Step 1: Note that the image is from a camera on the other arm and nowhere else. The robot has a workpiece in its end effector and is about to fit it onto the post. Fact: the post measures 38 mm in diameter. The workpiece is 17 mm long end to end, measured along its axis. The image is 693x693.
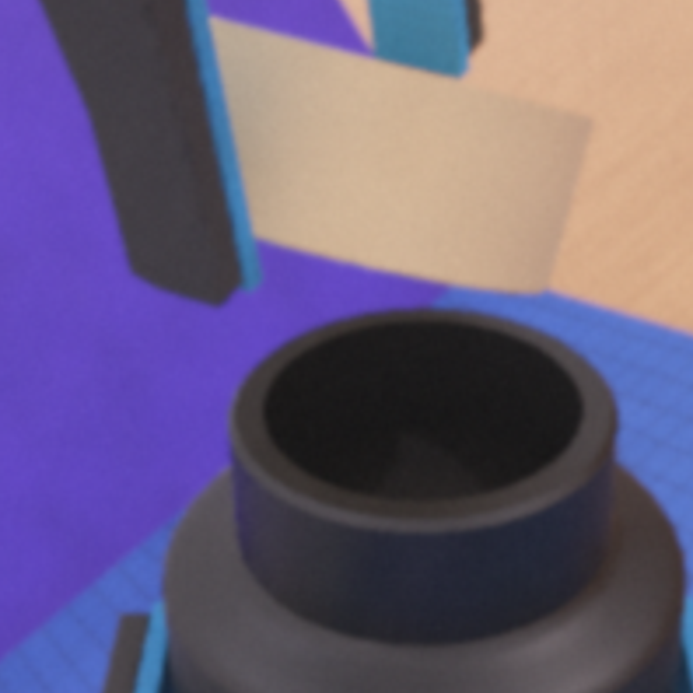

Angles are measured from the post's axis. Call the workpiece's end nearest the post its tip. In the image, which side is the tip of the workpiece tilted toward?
Left
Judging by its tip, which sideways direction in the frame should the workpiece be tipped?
Right
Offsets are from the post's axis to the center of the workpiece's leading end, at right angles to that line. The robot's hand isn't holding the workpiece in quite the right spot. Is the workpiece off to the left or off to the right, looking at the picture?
It's off to the left.
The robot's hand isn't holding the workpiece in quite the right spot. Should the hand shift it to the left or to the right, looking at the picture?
It should shift it to the right.
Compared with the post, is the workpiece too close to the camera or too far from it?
Too far
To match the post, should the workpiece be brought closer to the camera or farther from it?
Closer
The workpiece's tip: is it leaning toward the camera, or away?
toward
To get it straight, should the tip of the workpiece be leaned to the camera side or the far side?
Lean it 23° to the far side.
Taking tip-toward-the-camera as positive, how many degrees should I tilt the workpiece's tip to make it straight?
-23 degrees
